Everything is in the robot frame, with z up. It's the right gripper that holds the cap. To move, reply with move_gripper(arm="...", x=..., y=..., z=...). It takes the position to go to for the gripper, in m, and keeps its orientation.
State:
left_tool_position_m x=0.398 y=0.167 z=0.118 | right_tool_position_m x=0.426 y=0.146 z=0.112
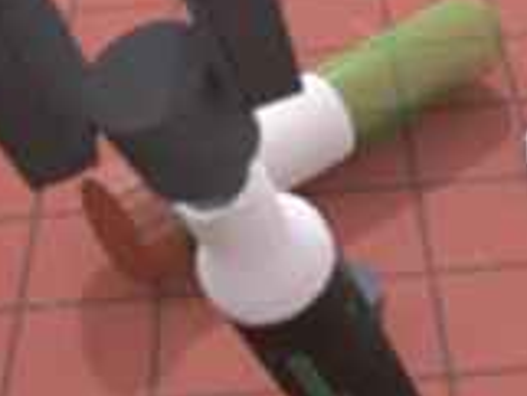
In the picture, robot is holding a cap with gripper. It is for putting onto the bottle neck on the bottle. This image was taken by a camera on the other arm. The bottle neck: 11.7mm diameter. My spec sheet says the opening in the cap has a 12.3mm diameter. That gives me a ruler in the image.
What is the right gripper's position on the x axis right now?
0.426 m
